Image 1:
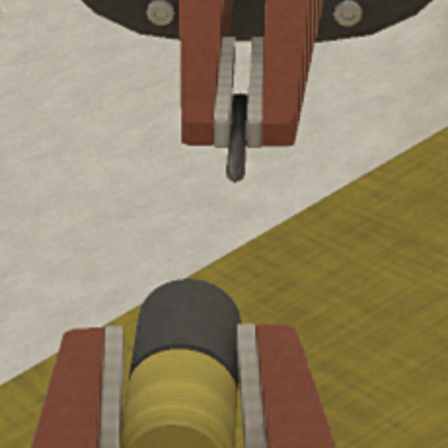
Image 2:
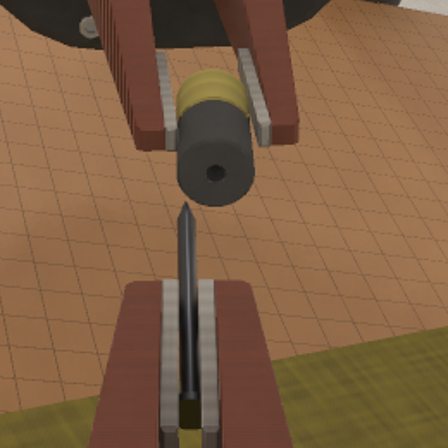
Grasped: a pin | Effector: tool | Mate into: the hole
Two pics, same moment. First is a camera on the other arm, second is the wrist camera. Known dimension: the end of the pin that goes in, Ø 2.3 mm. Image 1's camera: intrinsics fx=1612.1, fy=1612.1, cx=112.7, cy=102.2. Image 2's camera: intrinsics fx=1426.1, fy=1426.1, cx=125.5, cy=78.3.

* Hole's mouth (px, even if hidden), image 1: x=189, y=320
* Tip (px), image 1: x=234, y=181
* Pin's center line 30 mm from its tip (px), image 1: x=239, y=117
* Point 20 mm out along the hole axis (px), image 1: x=199, y=226
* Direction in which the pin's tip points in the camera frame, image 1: [-0.10, 0.23, -0.97]
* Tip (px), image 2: x=185, y=202
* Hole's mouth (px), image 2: x=215, y=174
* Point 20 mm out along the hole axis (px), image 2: x=219, y=251
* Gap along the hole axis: 19.0 mm
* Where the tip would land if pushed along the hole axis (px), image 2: x=185, y=132
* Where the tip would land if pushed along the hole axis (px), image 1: x=228, y=267

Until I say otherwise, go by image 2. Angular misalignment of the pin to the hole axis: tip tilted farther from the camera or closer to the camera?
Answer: Closer

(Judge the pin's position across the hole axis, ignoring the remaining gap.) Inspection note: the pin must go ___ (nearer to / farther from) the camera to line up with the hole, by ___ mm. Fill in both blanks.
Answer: Farther from, 6.7 mm

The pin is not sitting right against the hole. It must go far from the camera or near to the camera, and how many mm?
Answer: Far from the camera, by 6.7 mm.

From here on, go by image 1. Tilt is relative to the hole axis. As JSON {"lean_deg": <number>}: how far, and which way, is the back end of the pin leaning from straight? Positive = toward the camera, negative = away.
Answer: {"lean_deg": -12}

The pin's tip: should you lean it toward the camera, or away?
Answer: away

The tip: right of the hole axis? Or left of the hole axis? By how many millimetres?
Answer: Right, 3.6 mm

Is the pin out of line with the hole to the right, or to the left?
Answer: right
